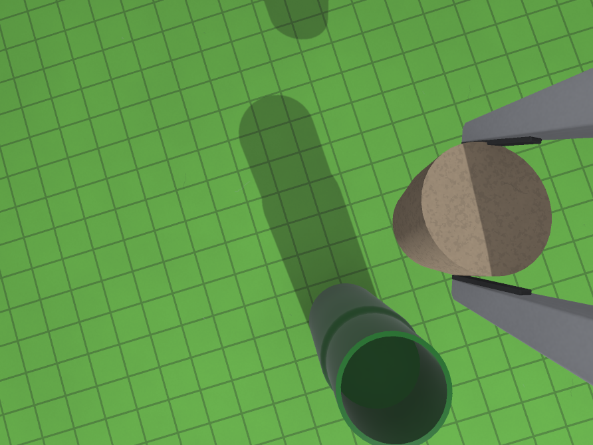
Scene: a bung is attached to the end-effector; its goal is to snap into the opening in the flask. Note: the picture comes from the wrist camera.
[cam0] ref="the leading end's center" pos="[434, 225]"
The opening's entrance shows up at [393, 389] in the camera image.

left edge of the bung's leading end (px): [392, 224]
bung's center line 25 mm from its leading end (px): [481, 208]
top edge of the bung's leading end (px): [430, 183]
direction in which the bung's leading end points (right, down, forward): [-0.11, 0.23, 0.97]
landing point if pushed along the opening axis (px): [429, 225]

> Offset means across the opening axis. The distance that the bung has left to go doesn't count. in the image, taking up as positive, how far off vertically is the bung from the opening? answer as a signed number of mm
+49.1 mm

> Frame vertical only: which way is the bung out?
Toward the top

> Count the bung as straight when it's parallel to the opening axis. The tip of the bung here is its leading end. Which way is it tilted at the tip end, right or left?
left

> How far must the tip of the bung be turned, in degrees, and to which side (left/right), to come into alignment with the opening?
8 degrees, right

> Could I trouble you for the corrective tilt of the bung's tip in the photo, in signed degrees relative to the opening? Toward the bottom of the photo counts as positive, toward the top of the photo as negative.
-9°

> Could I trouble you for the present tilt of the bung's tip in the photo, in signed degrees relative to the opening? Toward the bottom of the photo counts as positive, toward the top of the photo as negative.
+9°
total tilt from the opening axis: 13°
